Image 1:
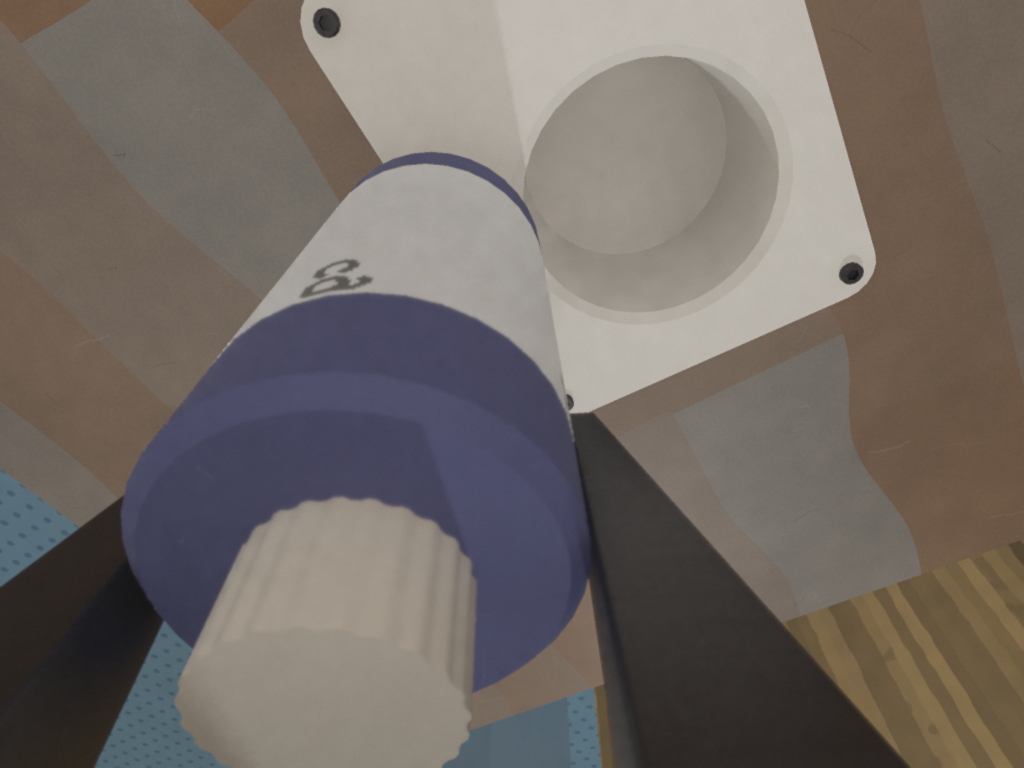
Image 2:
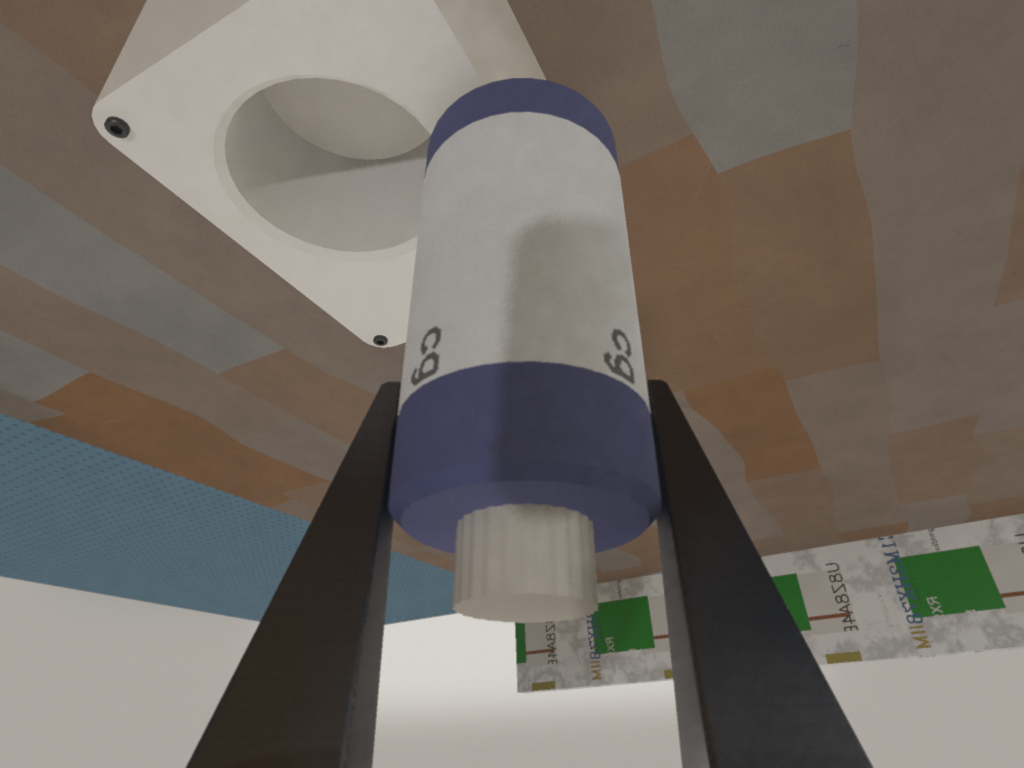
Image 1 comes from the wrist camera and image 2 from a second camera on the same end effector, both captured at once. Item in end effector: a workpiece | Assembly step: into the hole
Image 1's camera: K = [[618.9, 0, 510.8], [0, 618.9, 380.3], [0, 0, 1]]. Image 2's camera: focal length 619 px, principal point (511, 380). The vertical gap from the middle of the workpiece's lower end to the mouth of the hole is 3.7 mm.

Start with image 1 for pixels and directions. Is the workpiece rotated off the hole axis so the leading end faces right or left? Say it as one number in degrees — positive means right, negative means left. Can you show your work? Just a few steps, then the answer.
Leading end at (438, 256)
50 mm back along its center line: (407, 384)
If it were straight, that would be at (392, 385)
The difference has a component of 14.8 px right
At about 7.29 px/mm, that's 14.8 / 7.29 = 2.0 mm
Its back end leans asin(2.0 / 50) = 2° that way, so its leading end points left
Answer: -2

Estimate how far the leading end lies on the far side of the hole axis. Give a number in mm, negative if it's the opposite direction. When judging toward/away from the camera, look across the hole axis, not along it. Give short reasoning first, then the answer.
Image 1: leading end at (438, 256), hole at (650, 200)
Image 2: leading end at (521, 159), hole at (339, 183)
Let g be the gap along the axis, d the offset away from image 1's camera, and s the offset to the right in image 1
s ≈ -43.3 mm
In image 1 it looks -14.7 mm out along the axis: 0.32 g + 0.81 d + 0.49 s = -14.7
In image 2 it looks -14.2 mm out along the axis: 0.68 g - 0.68 d + 0.28 s = -14.2
Solving: g = 3.6 mm, d = 6.6 mm
Answer: +6.6

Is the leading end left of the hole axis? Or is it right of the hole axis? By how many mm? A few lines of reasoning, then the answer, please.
Leading end at (438, 256), hole at (650, 200)
Gap along the axis ≈ 3.7 mm
Pushed straight in, it lands at (440, 250)
Its miss has a component of 212.6 px left
Scale that way ≈ 4.91 px/mm
Offset = 212.6 / 4.91 = 43.3 mm
Answer: Left, 43.3 mm
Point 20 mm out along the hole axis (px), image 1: (670, 232)
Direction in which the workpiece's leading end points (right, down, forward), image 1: [-0.02, -0.52, 0.85]
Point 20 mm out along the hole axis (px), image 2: (329, 246)
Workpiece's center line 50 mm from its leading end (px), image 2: (523, 344)
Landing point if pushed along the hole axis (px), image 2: (520, 148)
